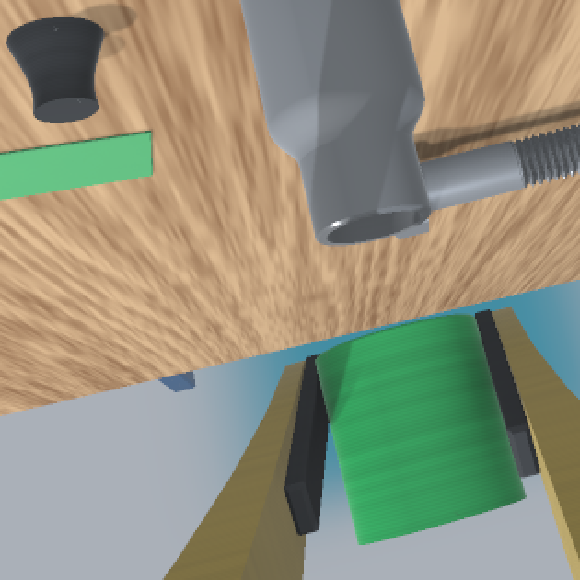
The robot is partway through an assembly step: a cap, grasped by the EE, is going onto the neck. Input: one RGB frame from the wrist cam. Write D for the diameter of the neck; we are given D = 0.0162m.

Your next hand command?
Move the cap 1 mm right and 1 mm farther from the camera. Then push it straight on.
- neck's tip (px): (374, 227)
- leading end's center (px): (395, 338)
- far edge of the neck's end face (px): (377, 240)
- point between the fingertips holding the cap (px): (403, 351)
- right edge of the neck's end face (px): (432, 213)
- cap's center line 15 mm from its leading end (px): (425, 454)
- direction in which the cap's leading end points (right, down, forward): [-0.26, -0.92, 0.30]
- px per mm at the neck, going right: 7.4
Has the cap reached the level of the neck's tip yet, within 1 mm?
no
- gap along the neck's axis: 15 mm
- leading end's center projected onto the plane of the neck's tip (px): (368, 228)
